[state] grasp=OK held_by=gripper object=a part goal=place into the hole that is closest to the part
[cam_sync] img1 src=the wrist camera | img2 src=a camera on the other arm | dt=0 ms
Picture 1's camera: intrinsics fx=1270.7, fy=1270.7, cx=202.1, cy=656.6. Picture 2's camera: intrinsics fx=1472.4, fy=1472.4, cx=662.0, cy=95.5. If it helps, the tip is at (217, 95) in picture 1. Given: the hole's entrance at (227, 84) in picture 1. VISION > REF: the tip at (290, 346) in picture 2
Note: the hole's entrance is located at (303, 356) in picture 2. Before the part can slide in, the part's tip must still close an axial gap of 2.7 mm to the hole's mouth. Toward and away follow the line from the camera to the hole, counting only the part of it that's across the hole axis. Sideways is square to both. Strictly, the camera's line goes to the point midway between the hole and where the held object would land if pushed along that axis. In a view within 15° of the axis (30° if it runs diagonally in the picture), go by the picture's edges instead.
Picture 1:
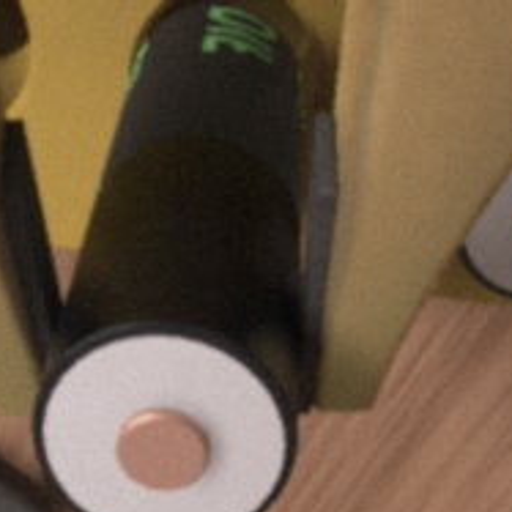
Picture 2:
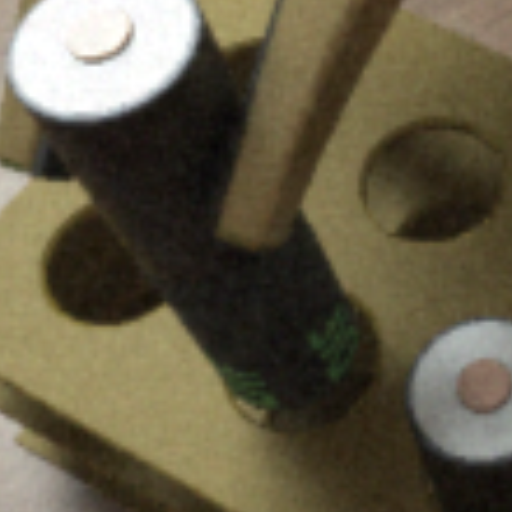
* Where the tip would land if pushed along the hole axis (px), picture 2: (294, 355)
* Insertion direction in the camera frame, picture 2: [0.00, 0.57, 0.82]
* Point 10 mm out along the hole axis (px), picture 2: (286, 322)
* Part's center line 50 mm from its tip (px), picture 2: (157, 129)
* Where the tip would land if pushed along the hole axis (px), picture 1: (217, 86)
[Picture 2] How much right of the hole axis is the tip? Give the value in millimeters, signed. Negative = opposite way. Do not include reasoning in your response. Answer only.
-0.8
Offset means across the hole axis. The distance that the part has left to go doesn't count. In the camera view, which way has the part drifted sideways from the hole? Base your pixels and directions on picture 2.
To the left
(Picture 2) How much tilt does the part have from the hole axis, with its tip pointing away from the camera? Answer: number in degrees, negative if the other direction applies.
-2.2
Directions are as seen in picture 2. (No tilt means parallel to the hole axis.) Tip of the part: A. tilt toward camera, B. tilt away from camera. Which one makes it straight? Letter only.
B
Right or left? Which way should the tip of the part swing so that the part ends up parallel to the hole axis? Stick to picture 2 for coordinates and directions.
Left
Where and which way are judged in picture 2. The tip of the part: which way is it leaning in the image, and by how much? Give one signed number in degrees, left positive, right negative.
-2.7°
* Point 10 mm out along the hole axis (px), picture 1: (228, 118)
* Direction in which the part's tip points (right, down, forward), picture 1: [0.06, -0.69, 0.72]
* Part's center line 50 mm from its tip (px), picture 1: (180, 334)
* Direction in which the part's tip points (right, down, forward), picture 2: [0.06, 0.58, 0.81]
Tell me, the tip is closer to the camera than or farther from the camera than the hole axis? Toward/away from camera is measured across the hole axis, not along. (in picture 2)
Farther
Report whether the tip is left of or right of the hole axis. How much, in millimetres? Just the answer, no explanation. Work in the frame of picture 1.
Left, 1.1 mm
